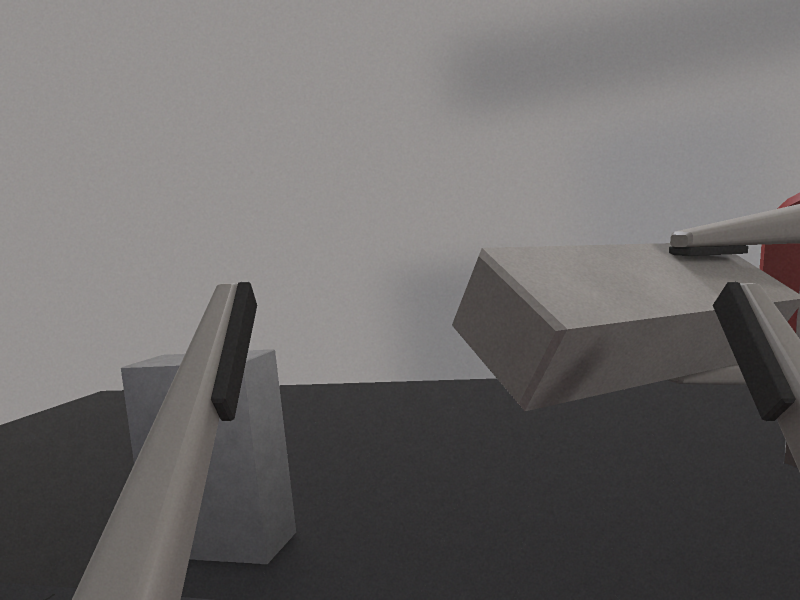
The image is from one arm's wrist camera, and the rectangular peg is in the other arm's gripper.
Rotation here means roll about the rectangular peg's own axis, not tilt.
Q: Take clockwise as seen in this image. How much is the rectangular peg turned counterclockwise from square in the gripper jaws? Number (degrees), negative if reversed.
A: -29

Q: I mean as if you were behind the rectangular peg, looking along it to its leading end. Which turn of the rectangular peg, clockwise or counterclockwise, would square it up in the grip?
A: Clockwise

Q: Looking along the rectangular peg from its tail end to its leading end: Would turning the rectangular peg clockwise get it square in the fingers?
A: Yes

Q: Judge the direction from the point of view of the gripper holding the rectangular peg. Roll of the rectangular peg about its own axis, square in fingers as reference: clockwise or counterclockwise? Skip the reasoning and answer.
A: Counterclockwise
